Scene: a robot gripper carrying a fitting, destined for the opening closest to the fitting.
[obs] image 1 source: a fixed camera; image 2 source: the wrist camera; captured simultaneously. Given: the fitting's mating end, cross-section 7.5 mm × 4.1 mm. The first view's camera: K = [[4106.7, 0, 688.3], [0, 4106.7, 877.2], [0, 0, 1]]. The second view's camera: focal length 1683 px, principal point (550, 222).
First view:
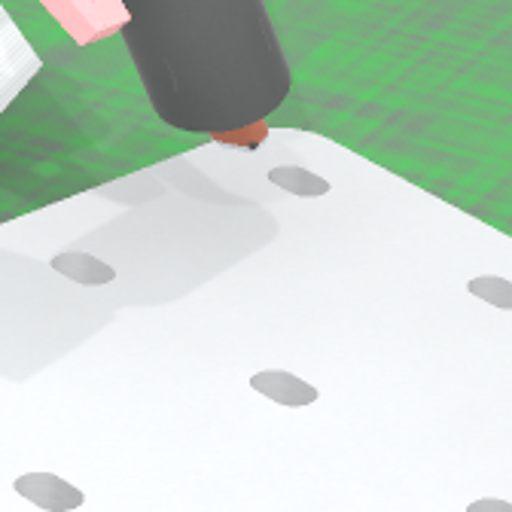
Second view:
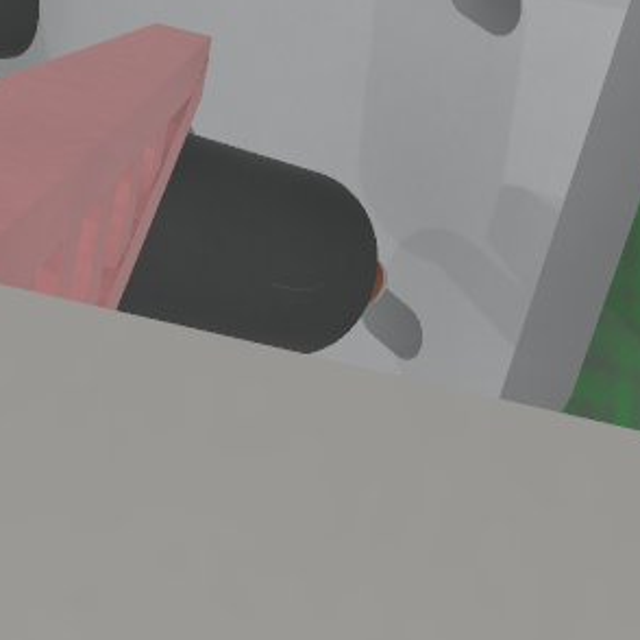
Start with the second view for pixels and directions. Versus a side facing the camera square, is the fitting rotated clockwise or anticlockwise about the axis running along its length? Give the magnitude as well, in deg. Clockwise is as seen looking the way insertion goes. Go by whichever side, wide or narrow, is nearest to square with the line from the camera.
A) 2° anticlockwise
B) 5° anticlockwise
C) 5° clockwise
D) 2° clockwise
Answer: C
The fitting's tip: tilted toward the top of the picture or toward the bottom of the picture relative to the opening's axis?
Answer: Down
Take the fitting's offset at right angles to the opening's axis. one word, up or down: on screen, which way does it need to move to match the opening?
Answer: down
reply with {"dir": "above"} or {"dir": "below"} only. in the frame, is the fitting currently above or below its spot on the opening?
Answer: {"dir": "above"}
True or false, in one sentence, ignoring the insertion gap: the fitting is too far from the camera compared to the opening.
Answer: False, it is not too far from the camera.
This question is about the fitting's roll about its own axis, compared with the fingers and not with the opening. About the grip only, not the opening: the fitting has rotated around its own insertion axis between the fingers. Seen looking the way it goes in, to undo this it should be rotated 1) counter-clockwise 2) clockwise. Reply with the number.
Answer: 2
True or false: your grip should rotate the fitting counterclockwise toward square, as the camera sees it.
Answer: False
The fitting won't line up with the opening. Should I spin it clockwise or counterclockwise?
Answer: Spin it 16° clockwise.
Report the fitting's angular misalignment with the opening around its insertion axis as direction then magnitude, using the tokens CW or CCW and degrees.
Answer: CCW 16
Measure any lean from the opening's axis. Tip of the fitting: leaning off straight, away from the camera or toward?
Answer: Away
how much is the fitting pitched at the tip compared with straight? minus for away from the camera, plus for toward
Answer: -14°
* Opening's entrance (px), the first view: (298, 181)
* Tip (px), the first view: (241, 138)
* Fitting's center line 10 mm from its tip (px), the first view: (215, 74)
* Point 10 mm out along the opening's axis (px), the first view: (297, 103)
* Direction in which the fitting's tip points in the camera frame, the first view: [0.21, 0.59, 0.78]
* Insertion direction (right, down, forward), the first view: [-0.05, 0.79, 0.61]
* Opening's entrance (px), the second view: (390, 321)
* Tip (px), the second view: (356, 276)
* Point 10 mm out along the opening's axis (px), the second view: (302, 344)
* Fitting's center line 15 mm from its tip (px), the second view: (233, 247)
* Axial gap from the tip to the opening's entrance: 7 mm
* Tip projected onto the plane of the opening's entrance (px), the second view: (421, 261)
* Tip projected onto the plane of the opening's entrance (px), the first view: (243, 195)
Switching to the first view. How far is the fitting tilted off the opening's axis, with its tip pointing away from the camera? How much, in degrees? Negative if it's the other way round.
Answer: +15
